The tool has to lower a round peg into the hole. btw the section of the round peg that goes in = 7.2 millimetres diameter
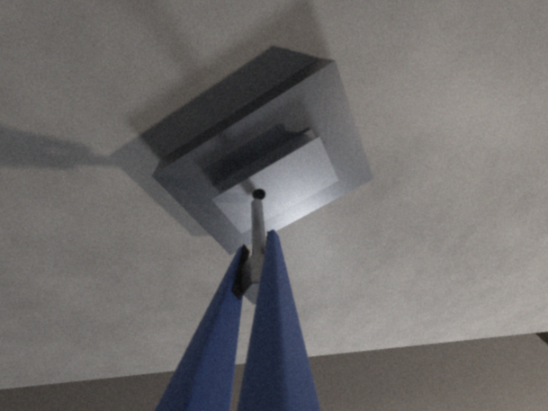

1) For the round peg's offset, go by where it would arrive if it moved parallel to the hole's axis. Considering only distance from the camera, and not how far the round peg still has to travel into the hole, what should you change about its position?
Move it closer to the camera
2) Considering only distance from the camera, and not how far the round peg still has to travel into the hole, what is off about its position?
It is too far from the camera
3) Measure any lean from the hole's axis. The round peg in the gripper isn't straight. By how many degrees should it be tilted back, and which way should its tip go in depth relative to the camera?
2°, tip toward the camera
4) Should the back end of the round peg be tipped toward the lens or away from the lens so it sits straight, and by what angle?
Away from the lens, 2°
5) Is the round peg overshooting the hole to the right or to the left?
left
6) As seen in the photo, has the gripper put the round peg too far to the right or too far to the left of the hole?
It has put it too far to the left.
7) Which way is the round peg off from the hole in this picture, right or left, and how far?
Left, 2.6 mm
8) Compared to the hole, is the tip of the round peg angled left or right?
Right.
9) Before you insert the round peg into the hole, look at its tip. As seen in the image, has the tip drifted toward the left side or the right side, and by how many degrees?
The right side, 5 degrees
